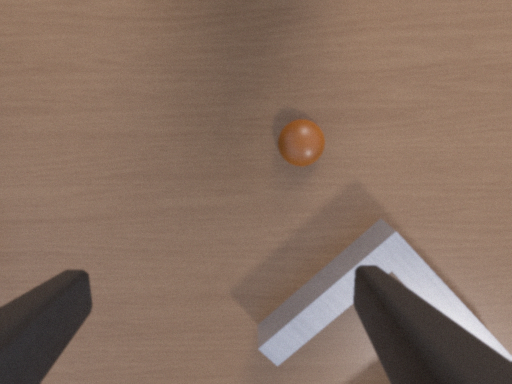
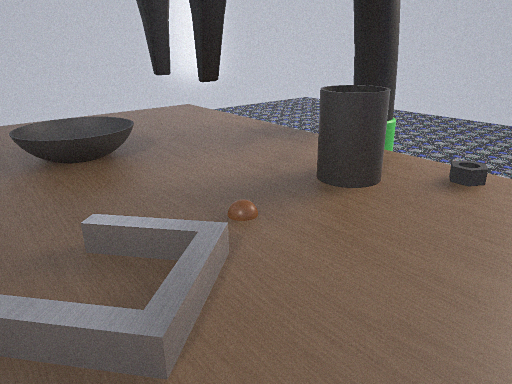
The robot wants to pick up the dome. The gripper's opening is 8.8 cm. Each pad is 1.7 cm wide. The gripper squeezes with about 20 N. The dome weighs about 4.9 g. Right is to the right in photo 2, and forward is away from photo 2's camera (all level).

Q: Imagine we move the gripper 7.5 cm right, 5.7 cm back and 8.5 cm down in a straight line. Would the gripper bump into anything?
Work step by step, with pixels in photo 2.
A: Path of the gripper's tip: [183, 77] to [263, 181]
Height above the table: 13.6 cm to 5.1 cm
Nothing is in the way.
Answer: No
